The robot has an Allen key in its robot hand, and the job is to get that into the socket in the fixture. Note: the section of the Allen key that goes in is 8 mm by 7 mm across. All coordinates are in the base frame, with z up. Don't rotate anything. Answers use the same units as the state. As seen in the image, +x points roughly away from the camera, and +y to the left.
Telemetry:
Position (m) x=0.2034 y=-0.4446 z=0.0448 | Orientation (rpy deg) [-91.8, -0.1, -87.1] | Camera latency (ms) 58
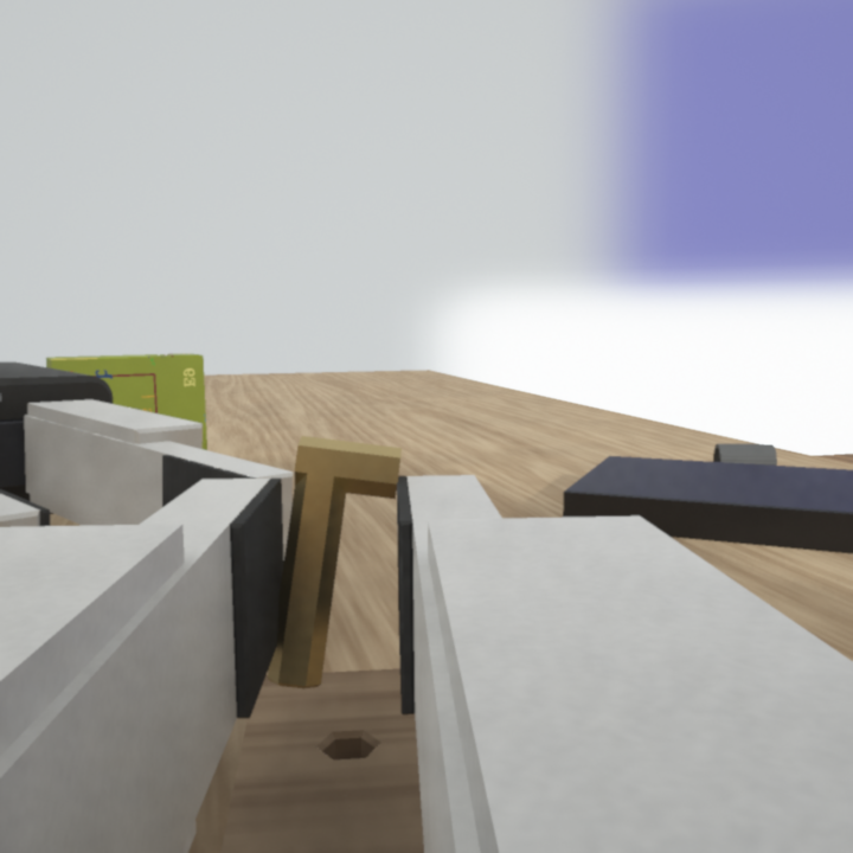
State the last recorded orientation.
[-91.8, -0.1, -87.1]
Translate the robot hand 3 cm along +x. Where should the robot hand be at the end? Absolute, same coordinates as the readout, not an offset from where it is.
x=0.2334 y=-0.4446 z=0.0448
